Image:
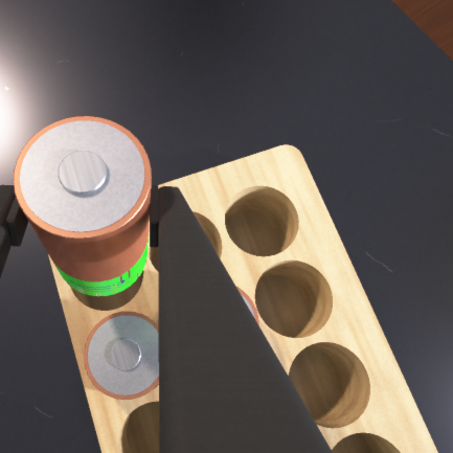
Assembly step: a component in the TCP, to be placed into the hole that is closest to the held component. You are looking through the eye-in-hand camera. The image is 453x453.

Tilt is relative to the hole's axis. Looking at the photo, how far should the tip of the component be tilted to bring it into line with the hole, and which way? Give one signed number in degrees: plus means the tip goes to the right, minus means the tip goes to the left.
3.9°
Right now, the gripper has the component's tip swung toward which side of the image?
Left
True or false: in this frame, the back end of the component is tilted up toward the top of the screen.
True
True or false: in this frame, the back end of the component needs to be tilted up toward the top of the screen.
False
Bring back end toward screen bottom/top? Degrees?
Toward screen bottom, 5.3°
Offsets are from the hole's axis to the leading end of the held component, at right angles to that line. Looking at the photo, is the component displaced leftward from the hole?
No
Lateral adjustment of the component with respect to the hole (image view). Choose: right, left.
Left
